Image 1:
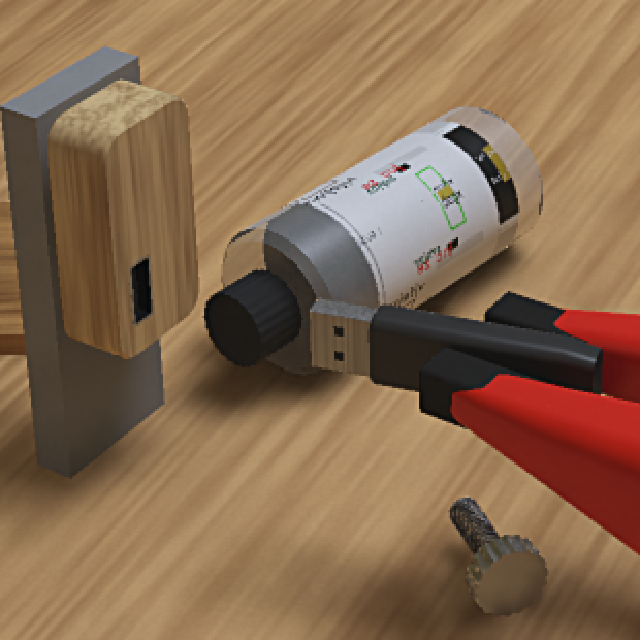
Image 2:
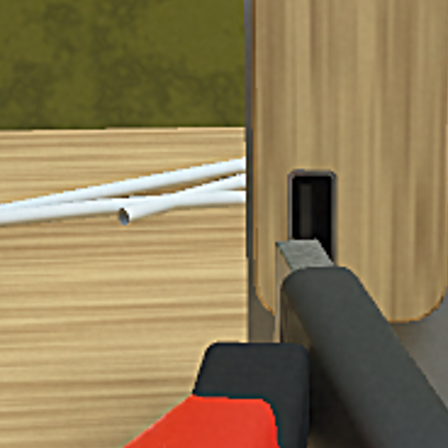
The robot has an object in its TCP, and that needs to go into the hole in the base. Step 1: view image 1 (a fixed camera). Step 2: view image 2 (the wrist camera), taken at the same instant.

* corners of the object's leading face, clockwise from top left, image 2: (274, 240), (318, 238), (316, 347), (273, 350)

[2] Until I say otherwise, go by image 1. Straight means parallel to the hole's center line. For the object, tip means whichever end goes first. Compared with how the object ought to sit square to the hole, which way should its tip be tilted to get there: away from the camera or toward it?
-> Away from the camera
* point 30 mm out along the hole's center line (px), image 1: (268, 336)
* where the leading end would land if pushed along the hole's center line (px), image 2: (315, 189)
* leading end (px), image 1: (314, 332)
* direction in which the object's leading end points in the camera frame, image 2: [-0.28, -0.25, 0.93]

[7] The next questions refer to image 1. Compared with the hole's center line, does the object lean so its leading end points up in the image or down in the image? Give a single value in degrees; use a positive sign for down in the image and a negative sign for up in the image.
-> 9
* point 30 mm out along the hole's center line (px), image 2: (298, 300)

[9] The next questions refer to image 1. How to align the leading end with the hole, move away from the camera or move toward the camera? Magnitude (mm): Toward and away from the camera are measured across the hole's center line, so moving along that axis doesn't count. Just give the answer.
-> away, 2.4 mm

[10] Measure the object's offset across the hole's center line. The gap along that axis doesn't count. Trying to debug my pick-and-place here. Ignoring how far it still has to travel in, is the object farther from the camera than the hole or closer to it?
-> Closer
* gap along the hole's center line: 40.3 mm
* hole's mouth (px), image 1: (141, 290)
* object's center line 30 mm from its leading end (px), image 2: (359, 409)
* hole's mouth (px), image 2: (312, 222)
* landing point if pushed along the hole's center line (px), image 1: (141, 270)
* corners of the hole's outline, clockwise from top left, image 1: (130, 268), (147, 256), (152, 312), (135, 324)
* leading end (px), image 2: (295, 294)
